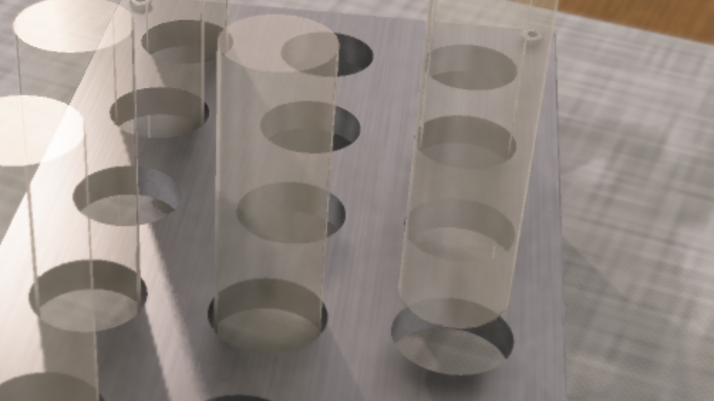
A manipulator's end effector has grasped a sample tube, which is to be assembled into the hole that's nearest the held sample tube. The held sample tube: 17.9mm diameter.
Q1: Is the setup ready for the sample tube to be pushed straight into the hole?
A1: Yes. It's lined up and straight, so slide it straight in.
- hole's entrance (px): (452, 335)
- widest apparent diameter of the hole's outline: 123 px
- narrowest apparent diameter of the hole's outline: 76 px
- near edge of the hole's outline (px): (447, 374)
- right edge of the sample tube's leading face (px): (502, 303)
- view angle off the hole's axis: 51 deg
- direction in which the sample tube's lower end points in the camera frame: [-0.02, 0.80, 0.60]
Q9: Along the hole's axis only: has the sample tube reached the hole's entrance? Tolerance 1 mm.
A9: no
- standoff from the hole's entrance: 7.2 mm
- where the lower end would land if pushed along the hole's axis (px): (448, 331)
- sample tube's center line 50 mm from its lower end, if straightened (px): (489, 19)
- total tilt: 0 deg
